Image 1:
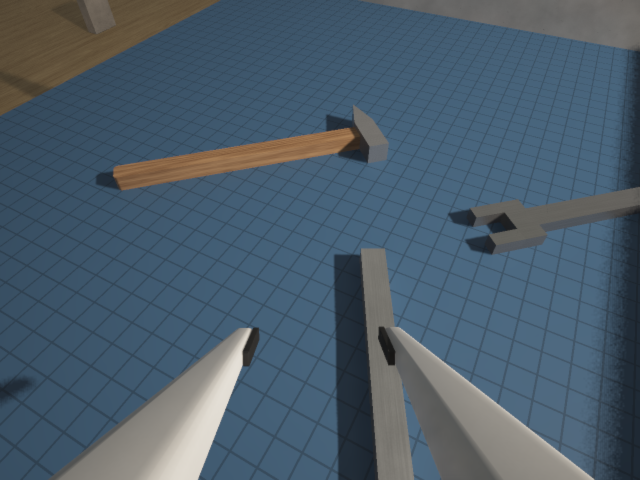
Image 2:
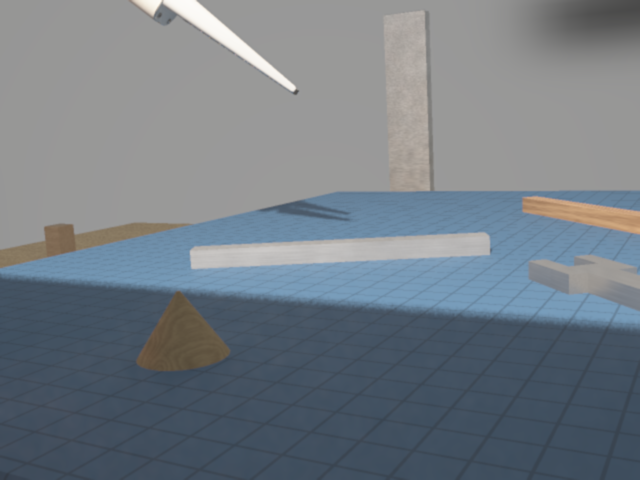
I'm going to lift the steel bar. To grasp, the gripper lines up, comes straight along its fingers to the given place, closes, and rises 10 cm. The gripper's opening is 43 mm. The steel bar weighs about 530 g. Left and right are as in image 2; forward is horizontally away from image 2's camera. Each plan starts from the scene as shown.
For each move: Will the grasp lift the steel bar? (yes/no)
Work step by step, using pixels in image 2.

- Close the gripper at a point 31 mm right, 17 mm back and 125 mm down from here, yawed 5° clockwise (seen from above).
Open fingertips: [339, 246] and [343, 238]
Their height above the table: 10 mm
Way in: a finger hits the steel bar at [328, 241].
Answer: no

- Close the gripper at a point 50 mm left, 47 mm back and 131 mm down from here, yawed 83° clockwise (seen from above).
Open fingertips: [213, 262] and [267, 258]
Their height above the table: 5 mm
Way in: a finger hits the steel bar at [212, 246].
Answer: no

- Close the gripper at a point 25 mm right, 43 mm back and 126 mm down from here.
Open fingertips: [334, 252] and [334, 243]
Their height above the table: 10 mm
Way in: clear.
The fingers overlap it by 11 mm from their tips.
Width at the pads: 19 mm
Once gripped, the pads press on it head-on.
Weight: about 530 g
Center of mass: [339, 250]
The pads can hold that.
Answer: yes
